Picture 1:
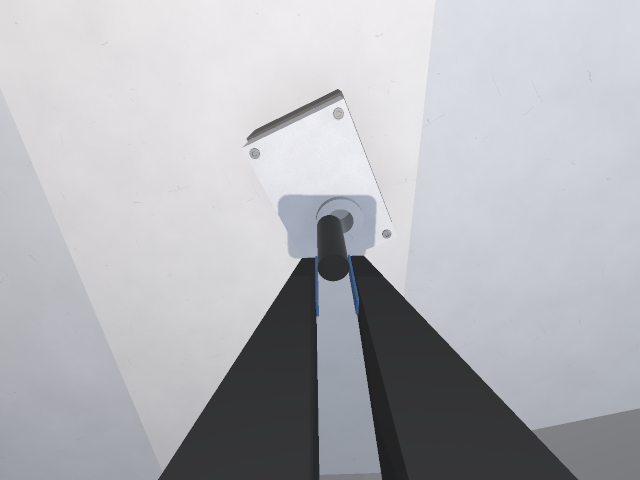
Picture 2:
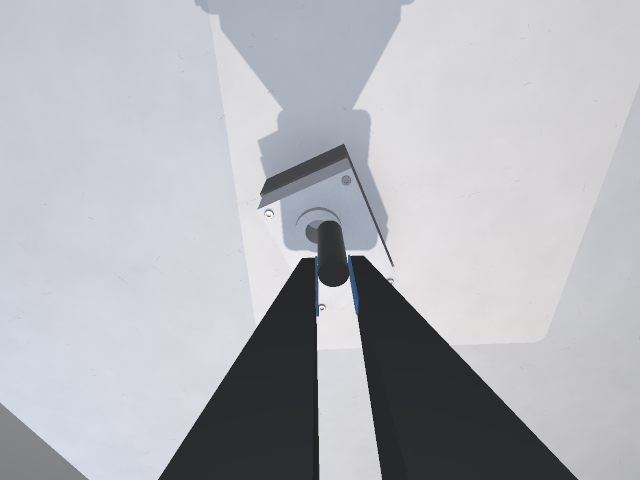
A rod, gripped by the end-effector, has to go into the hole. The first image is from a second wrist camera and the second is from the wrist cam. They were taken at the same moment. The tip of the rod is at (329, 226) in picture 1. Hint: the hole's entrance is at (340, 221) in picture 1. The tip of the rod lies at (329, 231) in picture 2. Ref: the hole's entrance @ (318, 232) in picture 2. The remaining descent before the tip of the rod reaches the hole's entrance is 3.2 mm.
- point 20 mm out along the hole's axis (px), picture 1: (342, 236)
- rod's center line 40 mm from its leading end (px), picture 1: (332, 259)
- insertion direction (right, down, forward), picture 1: [-0.02, -0.45, 0.89]
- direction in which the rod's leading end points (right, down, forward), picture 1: [-0.02, -0.45, 0.89]
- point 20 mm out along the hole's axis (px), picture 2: (319, 247)
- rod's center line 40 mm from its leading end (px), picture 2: (332, 265)
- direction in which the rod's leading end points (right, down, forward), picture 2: [-0.02, -0.45, 0.89]
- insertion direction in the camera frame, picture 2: [-0.02, -0.45, 0.89]
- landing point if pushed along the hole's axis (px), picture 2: (329, 229)
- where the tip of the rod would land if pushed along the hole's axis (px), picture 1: (329, 224)
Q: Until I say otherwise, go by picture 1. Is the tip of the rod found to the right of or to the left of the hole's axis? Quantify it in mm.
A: left, 6.8 mm
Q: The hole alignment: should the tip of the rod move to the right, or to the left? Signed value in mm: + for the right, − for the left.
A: 6.8
